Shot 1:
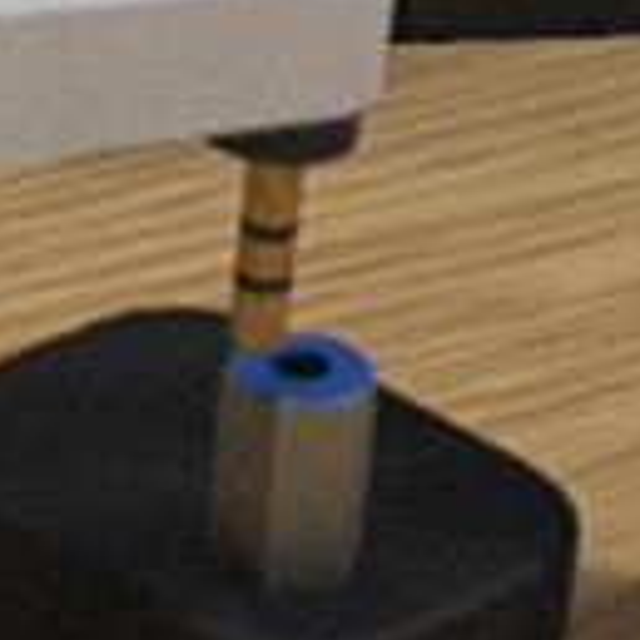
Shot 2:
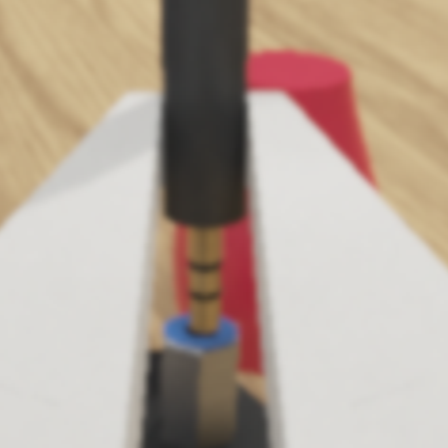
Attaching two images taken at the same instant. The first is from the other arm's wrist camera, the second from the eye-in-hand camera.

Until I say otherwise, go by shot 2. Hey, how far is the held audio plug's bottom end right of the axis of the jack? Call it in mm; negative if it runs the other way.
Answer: 0.5
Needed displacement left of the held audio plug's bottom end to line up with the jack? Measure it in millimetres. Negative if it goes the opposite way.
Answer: 0.5
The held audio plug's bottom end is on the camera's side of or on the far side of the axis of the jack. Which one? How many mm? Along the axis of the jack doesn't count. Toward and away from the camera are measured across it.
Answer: camera's side, 3.1 mm
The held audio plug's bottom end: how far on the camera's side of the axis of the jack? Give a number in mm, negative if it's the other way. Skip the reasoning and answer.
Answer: 3.1
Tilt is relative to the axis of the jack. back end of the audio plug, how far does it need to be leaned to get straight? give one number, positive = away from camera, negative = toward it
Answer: -2°
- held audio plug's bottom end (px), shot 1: (255, 344)
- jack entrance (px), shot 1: (300, 365)
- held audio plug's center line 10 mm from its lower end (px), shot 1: (272, 195)
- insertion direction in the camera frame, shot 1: [0.03, 0.84, 0.55]
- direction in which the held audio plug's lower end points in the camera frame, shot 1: [0.00, 0.86, 0.51]
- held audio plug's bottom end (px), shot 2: (205, 328)
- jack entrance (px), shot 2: (200, 330)
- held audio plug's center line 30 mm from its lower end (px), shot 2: (205, 70)
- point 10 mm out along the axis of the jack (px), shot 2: (204, 252)
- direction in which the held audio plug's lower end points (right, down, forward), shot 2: [0.00, 0.99, 0.15]
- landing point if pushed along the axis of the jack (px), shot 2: (204, 343)
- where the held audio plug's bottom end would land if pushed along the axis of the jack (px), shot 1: (253, 372)
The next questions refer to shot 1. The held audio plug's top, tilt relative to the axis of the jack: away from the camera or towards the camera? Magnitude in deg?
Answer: away, 3 degrees
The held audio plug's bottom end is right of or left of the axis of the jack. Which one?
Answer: left
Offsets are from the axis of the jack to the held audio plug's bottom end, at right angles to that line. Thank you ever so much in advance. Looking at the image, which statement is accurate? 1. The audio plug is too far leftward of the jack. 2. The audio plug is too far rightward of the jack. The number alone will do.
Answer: 1
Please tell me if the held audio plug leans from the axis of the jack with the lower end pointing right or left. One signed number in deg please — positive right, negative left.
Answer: -1
